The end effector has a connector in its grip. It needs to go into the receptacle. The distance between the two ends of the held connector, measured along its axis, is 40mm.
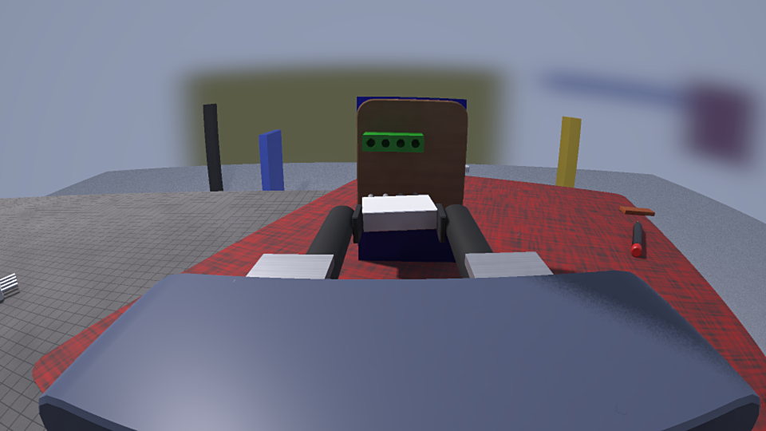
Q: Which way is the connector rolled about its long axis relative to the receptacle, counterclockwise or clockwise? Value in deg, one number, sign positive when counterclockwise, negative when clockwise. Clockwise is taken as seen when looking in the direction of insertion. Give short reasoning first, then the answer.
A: Across its leading end, its midline runs from (368, 197) to (417, 195)
Matched to the receptacle, that would run from (368, 196) to (417, 196)
So it's rolled about 2° counterclockwise
Answer: 2
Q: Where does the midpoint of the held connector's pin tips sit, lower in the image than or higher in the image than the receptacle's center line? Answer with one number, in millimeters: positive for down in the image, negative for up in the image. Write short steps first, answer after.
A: Leading end at (393, 196), receptacle at (393, 143)
Gap along the axis ≈ 3.7 mm
Pushed straight in, it lands at (393, 194)
Its miss has a component of 51.1 px down in the image
Scale that way ≈ 1.8 px/mm
Offset = 51.1 / 1.8 = 28.4 mm
Answer: 28.4
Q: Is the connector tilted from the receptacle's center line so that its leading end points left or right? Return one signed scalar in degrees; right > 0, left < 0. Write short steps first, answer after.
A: Leading end at (393, 196)
30 mm back along its center line: (398, 213)
If it were straight, that would be at (391, 213)
The difference has a component of 6.2 px right
At about 2.16 px/mm, that's 6.2 / 2.16 = 2.9 mm
Its rear end leans asin(2.9 / 30) = 6° that way, so its leading end points left
Answer: -6
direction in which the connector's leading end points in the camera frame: [-0.05, -0.32, 0.95]
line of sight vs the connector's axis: 16 degrees
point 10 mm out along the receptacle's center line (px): (392, 145)
